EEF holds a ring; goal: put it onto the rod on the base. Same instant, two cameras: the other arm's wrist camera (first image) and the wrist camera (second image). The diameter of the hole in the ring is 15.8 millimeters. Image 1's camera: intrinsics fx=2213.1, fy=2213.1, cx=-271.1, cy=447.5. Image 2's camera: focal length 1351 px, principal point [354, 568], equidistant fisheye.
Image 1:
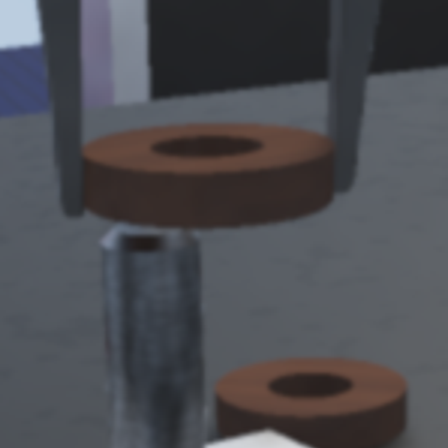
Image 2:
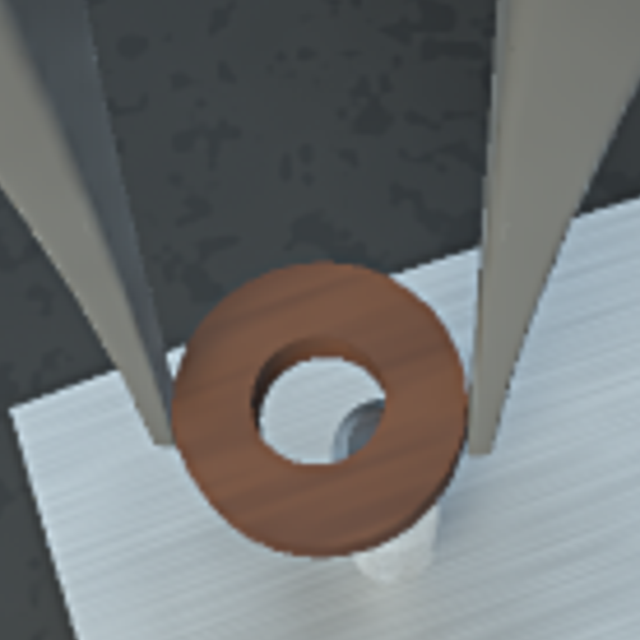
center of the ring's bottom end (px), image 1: [206, 201]
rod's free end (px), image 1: [149, 226]
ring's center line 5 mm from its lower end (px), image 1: [206, 166]
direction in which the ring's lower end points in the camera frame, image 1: [0.06, 0.95, 0.32]
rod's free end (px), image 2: [387, 446]
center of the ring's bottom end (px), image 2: [324, 418]
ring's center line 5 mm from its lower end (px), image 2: [320, 406]
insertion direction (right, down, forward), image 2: [0.04, 0.19, 0.98]
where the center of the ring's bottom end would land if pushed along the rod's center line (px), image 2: [326, 427]
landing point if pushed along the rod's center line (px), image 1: [207, 224]
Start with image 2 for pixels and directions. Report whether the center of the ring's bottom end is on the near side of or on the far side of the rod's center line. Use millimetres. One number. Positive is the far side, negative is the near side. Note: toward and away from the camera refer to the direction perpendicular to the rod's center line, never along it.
3.5
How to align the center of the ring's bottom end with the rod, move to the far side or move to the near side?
near side
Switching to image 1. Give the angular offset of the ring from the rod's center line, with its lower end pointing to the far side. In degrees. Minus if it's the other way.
-0.9
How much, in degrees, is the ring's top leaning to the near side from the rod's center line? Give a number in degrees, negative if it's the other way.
-0.9
